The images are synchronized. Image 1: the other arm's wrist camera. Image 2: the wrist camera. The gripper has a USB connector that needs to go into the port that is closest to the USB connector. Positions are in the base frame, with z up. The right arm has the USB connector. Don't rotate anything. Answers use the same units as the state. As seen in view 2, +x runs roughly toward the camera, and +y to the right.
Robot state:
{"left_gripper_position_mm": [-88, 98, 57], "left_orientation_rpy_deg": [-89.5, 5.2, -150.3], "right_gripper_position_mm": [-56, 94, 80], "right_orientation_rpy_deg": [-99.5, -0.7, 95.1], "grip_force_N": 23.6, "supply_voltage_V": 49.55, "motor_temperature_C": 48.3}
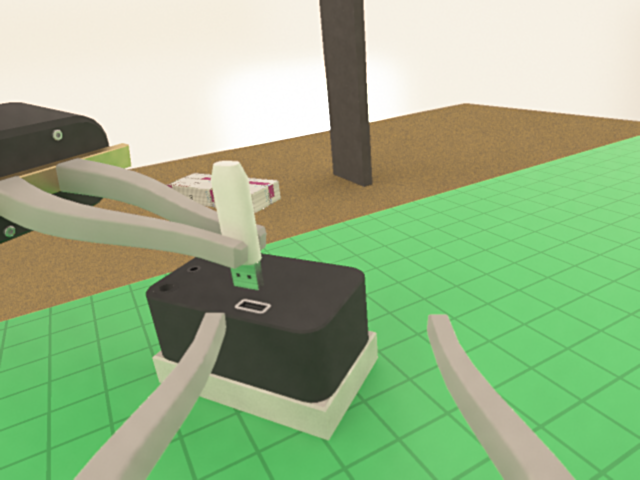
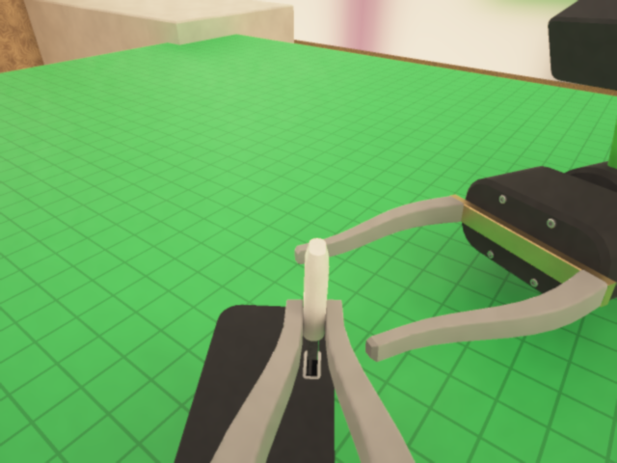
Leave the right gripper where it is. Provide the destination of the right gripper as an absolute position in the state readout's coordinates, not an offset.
[-56, 94, 80]
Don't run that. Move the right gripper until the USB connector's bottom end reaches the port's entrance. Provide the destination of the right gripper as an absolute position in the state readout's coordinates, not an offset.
[-56, 94, 70]
